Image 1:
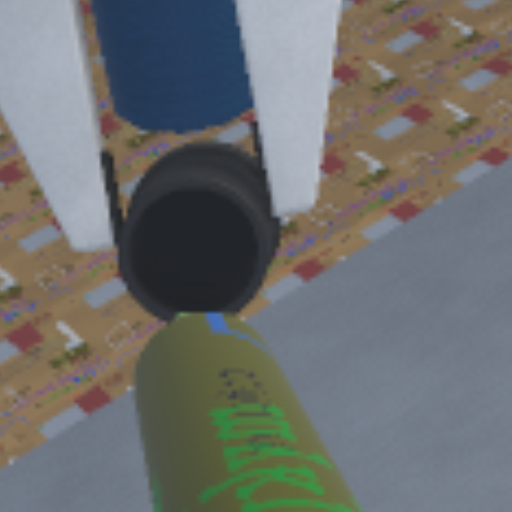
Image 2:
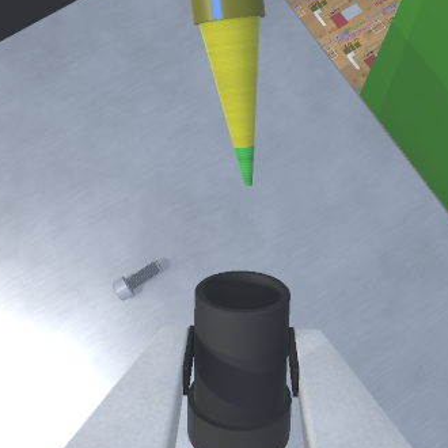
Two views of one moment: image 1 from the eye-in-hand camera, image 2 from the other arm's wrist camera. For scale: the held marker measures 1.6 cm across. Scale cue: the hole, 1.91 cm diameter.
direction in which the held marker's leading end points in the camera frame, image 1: [-0.14, 0.01, 0.99]
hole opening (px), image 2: [242, 289]
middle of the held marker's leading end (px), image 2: [248, 185]
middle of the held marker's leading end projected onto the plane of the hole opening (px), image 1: [193, 284]
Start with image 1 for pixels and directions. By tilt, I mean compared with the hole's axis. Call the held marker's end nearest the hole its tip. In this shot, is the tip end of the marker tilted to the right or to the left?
It's tilted to the left.
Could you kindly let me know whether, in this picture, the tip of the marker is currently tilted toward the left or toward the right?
The tip is tilted toward the left.
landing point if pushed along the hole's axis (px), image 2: [246, 281]
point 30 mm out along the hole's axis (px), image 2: [245, 165]
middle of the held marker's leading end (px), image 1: [181, 317]
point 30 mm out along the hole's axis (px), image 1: [178, 290]
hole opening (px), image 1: [193, 252]
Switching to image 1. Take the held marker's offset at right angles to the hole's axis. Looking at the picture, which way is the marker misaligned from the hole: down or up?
Down
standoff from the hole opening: 24.1 mm
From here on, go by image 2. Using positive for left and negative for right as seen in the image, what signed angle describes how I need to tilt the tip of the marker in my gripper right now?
8°
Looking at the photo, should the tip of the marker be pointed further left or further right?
It should be pointed further left.
